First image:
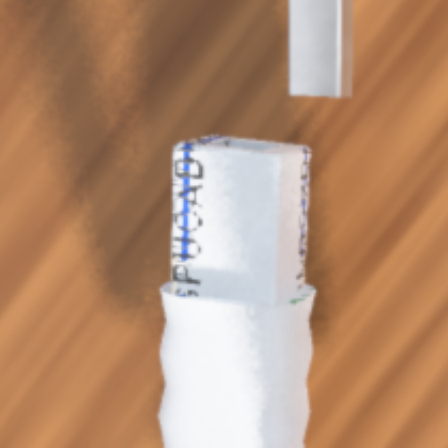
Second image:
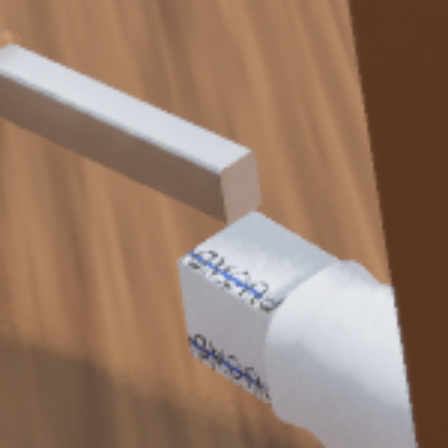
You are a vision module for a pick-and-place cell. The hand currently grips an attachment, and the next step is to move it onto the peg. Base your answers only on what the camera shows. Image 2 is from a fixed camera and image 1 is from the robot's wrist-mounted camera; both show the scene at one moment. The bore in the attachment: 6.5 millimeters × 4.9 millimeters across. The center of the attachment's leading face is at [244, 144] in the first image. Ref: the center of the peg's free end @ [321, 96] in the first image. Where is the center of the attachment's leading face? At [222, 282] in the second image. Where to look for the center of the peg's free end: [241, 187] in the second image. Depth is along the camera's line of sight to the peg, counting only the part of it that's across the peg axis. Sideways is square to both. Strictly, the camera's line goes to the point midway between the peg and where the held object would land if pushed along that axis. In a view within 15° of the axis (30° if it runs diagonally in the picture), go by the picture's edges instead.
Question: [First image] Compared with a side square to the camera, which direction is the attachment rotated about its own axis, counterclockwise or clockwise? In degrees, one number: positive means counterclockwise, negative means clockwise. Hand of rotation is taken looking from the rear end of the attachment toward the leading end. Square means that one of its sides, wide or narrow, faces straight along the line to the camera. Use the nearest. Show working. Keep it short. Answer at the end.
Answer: Across its leading end, its midline runs from [191, 138] to [297, 150]
Square to the camera, that would run from [189, 140] to [298, 149]
So it's rolled about 16° counterclockwise
=> 16

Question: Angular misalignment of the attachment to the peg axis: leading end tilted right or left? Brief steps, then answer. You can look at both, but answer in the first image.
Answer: Leading end at [244, 144]
20 mm back along its center line: [237, 365]
If it were straight, that would be at [246, 369]
The difference has a component of 9.2 px left
At about 11.09 px/mm, that's 9.2 / 11.09 = 0.8 mm
Its rear end leans asin(0.8 / 20) = 2° that way, so its leading end points right
=> Right

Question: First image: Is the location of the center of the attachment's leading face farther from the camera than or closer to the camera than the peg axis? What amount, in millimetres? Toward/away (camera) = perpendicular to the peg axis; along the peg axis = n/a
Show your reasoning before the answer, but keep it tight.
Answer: The first image: leading end at [244, 144], peg at [321, 96]
The second image: leading end at [222, 282], peg at [241, 187]
Let g be the gap along the axis, d the offset away from the first image's camera, and s the offset to the right in the first image
s ≈ -6.5 mm
In the first image it looks 4.5 mm out along the axis: 1.0 g = 4.5
In the second image it looks 8.2 mm across the axis (down is positive): 0.84 d - 0.54 s = 8.2
Solving: g = 4.5 mm, d = 5.6 mm
=> Farther, 5.6 mm

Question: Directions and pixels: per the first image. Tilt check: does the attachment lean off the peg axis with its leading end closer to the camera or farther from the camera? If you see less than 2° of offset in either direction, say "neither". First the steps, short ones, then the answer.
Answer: Leading end at [244, 144]
20 mm back along its center line: [237, 365]
If it were straight, that would be at [246, 369]
The difference has a component of 2.4 px farther from the camera
At about 1.94 px/mm, that's 2.4 / 1.94 = 1.2 mm
Its rear end leans asin(1.2 / 20) = 3° that way, so its leading end points closer to the camera
=> Closer

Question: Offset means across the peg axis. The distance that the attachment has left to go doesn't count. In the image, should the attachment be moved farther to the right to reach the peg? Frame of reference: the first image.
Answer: Yes
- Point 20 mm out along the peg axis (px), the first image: [320, 331]
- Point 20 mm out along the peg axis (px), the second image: [404, 262]
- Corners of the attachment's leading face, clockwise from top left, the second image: [174, 258], [254, 206], [267, 305], [189, 357]
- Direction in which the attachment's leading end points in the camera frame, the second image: [-0.66, -0.30, 0.68]
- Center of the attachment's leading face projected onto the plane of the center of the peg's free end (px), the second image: [186, 265]
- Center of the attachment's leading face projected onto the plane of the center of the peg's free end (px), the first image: [243, 91]
